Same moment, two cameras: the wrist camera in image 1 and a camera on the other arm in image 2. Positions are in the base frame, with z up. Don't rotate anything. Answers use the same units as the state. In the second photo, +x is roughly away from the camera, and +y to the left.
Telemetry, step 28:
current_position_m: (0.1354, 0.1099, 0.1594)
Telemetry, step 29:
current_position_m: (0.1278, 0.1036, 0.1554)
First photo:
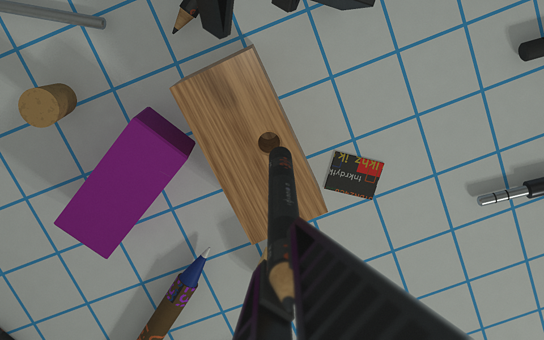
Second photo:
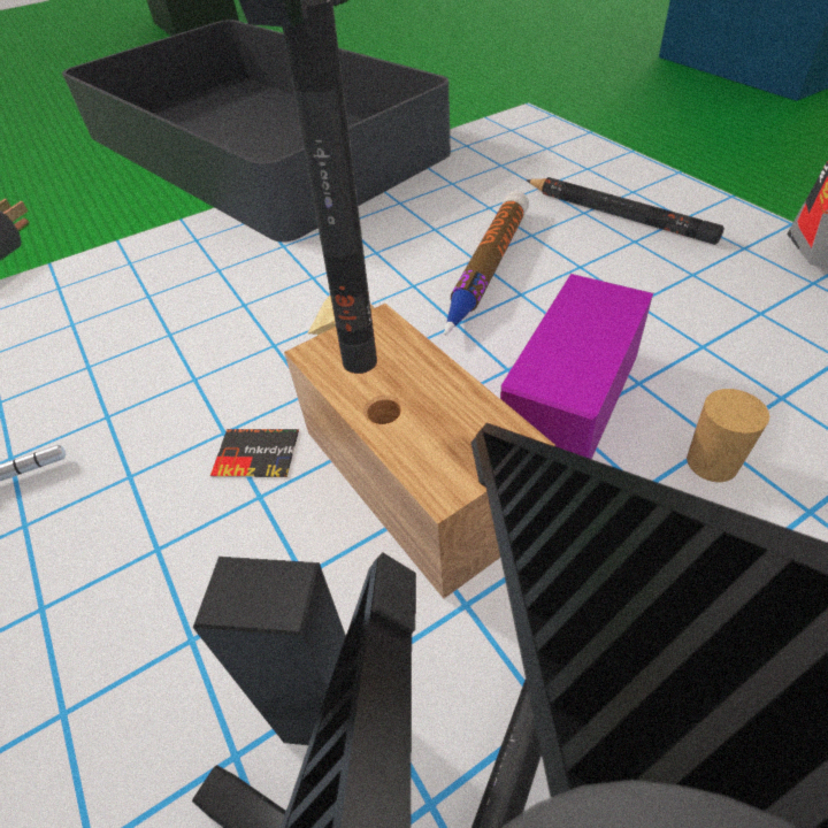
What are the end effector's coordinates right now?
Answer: (0.1278, 0.1036, 0.1554)
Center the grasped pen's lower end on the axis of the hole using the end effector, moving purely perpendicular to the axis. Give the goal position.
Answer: (0.1270, 0.0986, 0.1554)
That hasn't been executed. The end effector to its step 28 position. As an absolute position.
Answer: (0.1354, 0.1099, 0.1594)
